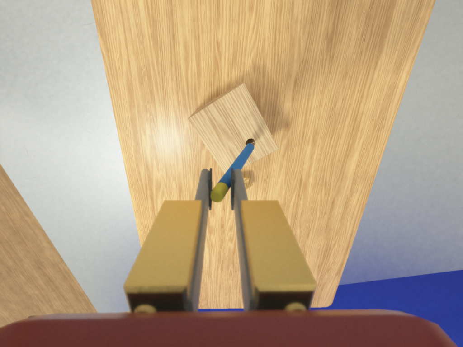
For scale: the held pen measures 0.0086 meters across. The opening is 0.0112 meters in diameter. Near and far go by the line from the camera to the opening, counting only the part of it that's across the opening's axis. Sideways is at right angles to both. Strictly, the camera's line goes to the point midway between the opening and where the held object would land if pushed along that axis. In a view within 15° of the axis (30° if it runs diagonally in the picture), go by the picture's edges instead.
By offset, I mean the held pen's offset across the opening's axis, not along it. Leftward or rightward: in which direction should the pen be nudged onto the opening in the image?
Leftward

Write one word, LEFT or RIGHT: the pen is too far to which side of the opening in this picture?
RIGHT

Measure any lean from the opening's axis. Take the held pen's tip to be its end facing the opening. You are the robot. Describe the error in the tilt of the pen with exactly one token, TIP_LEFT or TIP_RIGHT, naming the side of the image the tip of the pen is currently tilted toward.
TIP_RIGHT

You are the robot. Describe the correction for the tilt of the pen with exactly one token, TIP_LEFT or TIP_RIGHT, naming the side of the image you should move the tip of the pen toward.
TIP_LEFT

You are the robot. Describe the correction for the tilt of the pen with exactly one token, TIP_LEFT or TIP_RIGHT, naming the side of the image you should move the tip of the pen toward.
TIP_LEFT

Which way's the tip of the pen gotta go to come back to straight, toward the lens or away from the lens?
Toward
